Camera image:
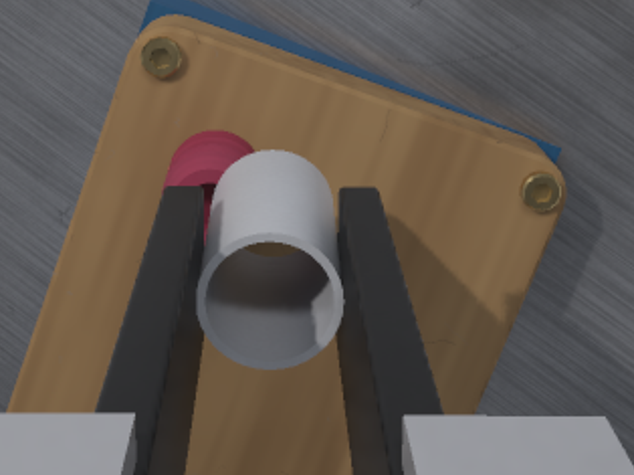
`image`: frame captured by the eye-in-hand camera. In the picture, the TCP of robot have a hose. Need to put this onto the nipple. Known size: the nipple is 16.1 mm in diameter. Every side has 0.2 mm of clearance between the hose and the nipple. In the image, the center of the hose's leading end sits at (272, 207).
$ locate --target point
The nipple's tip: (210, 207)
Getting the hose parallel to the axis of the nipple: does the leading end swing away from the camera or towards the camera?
Away

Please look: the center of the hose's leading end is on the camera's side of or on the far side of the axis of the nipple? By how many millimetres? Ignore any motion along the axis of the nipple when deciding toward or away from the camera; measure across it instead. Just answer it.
2 mm to the camera's side

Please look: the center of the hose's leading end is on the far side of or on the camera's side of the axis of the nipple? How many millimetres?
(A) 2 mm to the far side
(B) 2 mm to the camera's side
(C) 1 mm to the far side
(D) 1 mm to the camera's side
B

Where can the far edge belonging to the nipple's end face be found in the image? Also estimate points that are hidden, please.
(206, 245)

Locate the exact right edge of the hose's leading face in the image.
(332, 212)

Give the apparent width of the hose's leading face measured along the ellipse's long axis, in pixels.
121

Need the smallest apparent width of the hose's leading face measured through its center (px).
113

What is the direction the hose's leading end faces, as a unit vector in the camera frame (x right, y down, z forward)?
[0.00, -0.26, 0.97]

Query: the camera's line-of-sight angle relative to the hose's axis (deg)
20

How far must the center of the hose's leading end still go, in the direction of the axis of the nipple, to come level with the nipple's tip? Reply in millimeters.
2 mm

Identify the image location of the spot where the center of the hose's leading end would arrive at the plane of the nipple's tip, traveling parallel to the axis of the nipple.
(272, 203)

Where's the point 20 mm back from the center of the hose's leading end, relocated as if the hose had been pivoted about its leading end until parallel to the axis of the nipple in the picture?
(272, 250)
